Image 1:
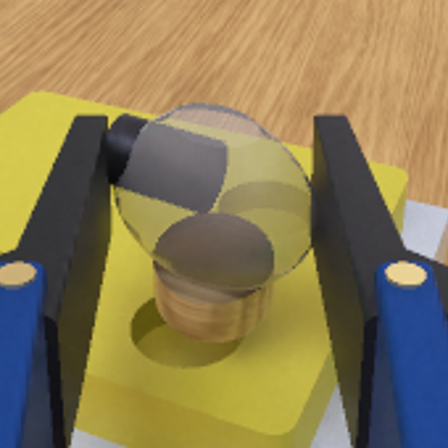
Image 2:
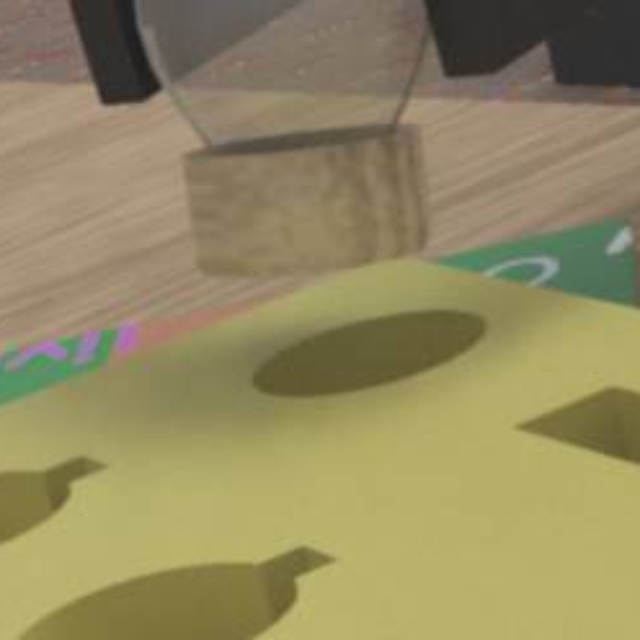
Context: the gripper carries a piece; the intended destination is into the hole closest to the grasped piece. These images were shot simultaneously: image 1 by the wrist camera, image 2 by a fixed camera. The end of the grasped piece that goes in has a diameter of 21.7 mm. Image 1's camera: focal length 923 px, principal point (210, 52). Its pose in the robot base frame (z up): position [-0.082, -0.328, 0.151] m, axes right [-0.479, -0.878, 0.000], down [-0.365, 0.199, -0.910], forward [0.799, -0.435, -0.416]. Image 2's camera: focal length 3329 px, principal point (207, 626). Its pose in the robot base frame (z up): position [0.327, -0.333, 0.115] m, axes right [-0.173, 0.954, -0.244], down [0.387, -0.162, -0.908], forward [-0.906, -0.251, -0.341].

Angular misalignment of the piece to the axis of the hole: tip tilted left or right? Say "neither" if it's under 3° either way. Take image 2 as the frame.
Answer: Left

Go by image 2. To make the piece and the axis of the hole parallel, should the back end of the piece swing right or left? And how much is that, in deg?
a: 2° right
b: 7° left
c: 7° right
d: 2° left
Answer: b

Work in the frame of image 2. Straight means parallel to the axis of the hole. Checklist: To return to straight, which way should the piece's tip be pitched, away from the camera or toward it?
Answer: The tip should be pitched 8° away from the camera.

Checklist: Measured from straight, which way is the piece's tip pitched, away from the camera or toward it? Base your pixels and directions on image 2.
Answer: The tip is pitched 8° toward the camera.

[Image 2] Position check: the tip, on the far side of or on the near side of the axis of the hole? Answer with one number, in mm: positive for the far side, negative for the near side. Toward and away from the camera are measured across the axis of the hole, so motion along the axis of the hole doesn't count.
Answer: +4.4

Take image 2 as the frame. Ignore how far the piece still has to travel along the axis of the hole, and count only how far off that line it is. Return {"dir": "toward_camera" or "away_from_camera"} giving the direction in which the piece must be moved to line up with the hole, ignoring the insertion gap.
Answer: {"dir": "toward_camera"}
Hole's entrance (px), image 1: (187, 326)
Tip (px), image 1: (213, 296)
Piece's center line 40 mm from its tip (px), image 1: (214, 130)
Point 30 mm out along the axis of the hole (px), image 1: (185, 193)
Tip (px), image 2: (314, 260)
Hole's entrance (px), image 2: (369, 352)
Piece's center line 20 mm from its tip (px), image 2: (288, 39)
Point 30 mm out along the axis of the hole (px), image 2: (291, 32)
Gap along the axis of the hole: 8.4 mm
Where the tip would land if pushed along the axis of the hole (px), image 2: (336, 347)
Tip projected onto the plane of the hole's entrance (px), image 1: (213, 332)

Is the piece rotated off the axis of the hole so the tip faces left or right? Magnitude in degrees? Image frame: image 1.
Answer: 0°
